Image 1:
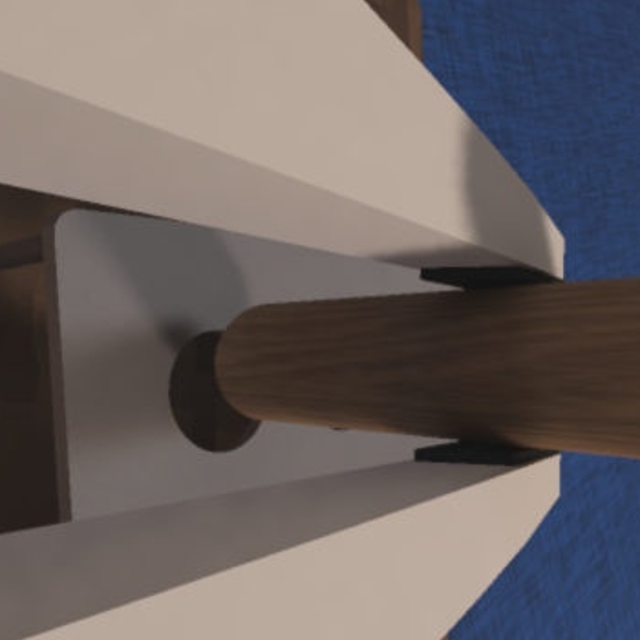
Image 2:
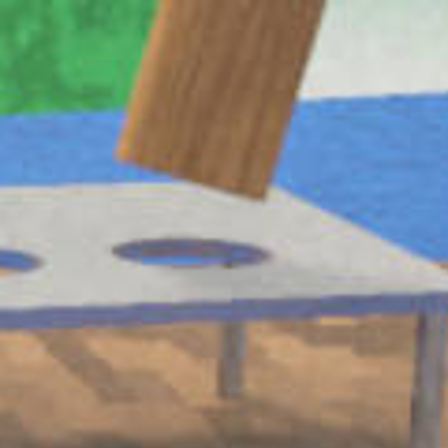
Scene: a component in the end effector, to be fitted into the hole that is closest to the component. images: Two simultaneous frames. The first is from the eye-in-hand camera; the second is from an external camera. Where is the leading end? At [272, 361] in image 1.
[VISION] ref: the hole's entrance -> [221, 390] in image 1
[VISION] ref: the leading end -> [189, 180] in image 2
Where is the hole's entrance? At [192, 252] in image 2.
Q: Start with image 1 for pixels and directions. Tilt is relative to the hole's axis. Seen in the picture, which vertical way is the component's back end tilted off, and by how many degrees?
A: Down, 5°

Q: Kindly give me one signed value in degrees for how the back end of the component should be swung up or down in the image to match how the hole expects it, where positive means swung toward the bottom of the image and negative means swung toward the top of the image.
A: -5°

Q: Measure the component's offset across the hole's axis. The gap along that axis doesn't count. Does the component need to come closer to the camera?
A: Yes.

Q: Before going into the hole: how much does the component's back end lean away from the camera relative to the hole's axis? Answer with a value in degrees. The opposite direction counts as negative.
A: -17

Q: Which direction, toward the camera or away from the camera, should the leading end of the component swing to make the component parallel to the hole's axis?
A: toward

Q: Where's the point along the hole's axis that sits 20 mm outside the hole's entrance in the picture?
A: [293, 381]

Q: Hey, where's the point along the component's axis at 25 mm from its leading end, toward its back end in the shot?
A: [339, 362]

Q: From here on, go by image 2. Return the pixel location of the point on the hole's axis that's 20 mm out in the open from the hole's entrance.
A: [198, 124]

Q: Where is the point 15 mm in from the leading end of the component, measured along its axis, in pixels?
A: [218, 85]

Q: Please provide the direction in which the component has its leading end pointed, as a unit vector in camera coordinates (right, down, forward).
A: [-0.28, 0.93, 0.23]

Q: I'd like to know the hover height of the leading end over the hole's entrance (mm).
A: 12

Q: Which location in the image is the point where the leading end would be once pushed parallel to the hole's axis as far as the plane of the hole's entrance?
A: [185, 259]

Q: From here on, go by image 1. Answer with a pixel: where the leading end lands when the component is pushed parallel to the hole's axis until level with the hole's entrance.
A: [229, 367]
